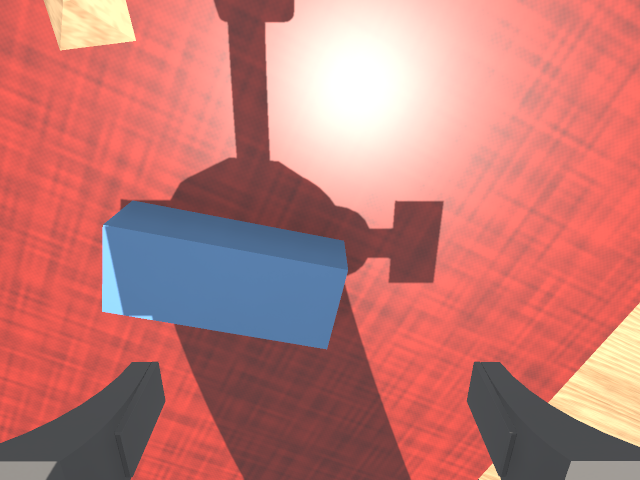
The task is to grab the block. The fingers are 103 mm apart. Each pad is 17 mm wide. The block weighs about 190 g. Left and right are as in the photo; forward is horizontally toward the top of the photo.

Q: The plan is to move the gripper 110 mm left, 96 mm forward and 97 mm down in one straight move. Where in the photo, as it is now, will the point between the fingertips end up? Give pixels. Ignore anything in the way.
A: [71, 63]

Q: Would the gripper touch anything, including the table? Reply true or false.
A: false

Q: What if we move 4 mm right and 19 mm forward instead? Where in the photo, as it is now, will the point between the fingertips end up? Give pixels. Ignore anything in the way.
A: [328, 333]

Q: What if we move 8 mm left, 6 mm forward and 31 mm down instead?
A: [295, 314]
